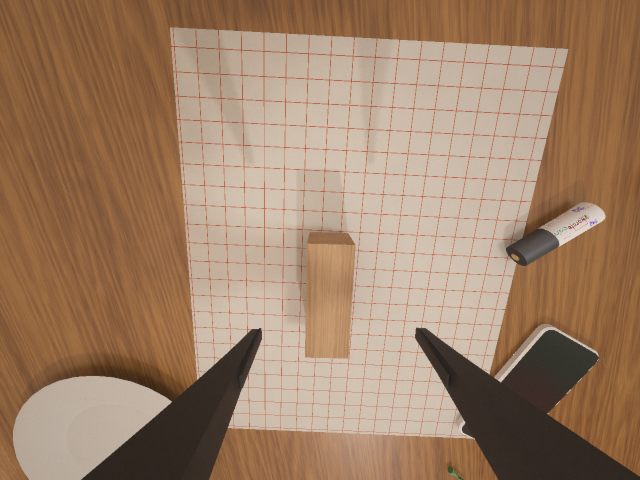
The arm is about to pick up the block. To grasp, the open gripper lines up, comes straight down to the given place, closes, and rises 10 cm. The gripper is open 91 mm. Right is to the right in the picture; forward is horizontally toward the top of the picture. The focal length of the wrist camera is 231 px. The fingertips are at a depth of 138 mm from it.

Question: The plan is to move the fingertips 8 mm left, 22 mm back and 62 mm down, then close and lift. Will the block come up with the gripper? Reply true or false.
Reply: true

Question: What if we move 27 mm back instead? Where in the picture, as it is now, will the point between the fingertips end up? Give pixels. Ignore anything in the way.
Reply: (337, 371)

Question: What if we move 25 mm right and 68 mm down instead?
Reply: (361, 286)

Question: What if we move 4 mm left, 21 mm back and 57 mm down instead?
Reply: (328, 314)

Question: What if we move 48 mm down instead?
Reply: (333, 296)

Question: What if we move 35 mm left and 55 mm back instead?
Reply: (282, 408)

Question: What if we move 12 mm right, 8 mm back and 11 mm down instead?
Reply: (355, 334)
